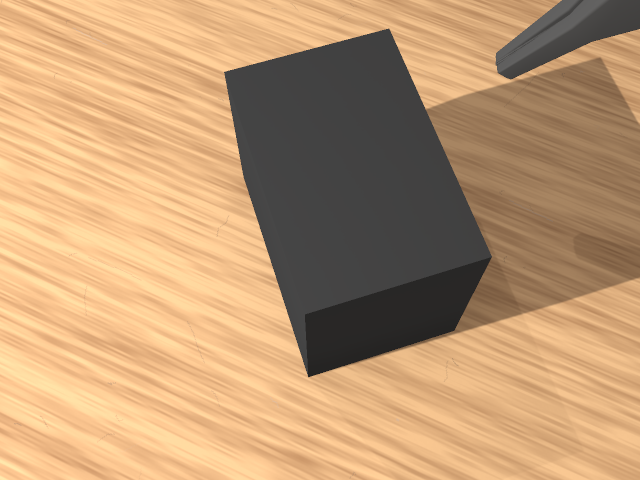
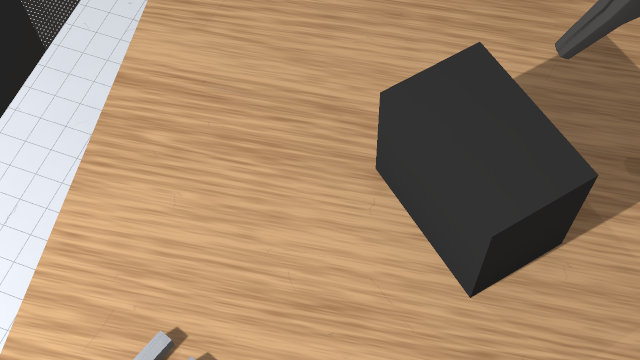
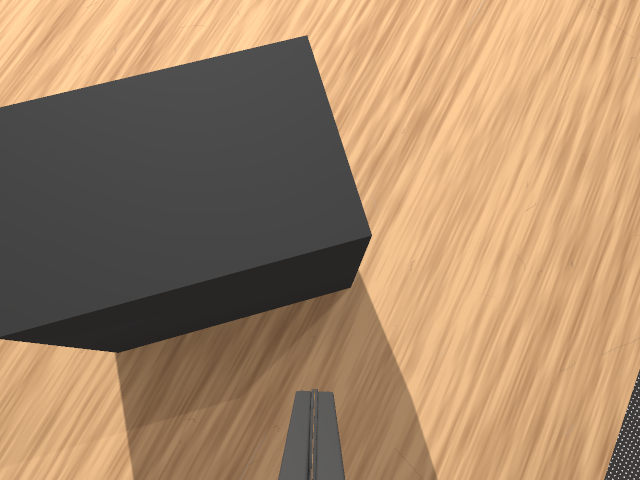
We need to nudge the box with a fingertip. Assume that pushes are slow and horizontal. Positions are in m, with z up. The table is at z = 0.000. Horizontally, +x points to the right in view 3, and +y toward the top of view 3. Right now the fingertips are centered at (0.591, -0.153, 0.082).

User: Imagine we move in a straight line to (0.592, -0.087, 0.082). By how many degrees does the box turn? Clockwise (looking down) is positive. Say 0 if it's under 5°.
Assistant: -19

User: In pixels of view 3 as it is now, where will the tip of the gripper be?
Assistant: (318, 181)

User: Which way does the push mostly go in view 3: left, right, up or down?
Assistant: up

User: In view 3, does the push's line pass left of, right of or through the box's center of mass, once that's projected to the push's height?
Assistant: Right of it

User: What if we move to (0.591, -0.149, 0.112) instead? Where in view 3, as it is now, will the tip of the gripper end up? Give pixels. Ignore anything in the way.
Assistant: (314, 386)

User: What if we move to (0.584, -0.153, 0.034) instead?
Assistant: (296, 394)

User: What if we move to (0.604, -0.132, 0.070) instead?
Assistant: (355, 329)

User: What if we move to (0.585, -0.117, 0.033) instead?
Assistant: (300, 298)
